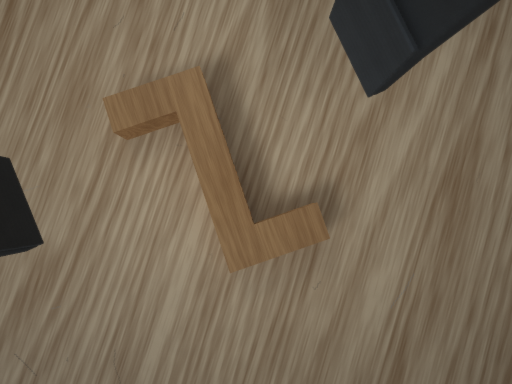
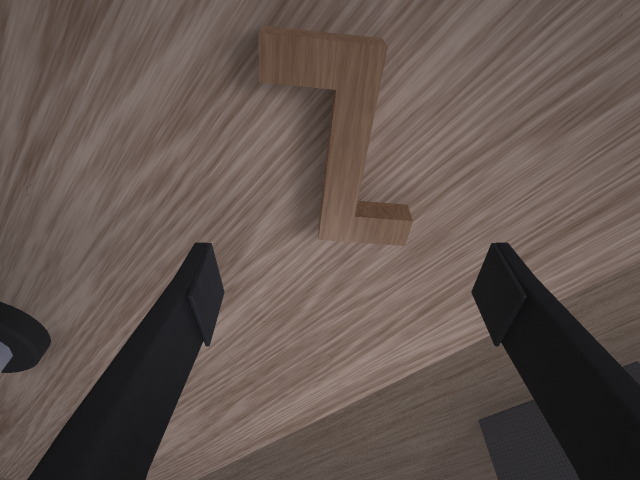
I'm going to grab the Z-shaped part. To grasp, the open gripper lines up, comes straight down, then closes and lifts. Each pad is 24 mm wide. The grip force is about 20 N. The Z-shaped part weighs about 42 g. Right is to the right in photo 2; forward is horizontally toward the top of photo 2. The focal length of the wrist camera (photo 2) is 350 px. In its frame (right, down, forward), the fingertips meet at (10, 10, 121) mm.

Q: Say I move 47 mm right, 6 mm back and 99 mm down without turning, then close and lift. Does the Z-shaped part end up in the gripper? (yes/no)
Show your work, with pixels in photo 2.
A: Open fingertips: (342, 154) and (499, 154)
Their height above the table: 8 mm
Way in: a finger hits the Z-shaped part at (340, 181).
Answer: no

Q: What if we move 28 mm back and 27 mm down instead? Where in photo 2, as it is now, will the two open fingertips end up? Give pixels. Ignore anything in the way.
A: (243, 271) and (441, 271)

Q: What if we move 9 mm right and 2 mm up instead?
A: (244, 271) and (508, 270)

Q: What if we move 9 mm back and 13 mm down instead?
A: (230, 262) and (461, 262)

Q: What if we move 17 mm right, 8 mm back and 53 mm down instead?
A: (283, 202) and (472, 202)

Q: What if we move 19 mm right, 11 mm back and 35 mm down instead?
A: (284, 229) and (488, 229)

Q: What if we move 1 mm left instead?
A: (216, 268) and (477, 268)

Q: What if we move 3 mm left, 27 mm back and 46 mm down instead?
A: (243, 243) and (425, 243)

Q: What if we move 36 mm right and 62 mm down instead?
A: (322, 177) and (509, 177)
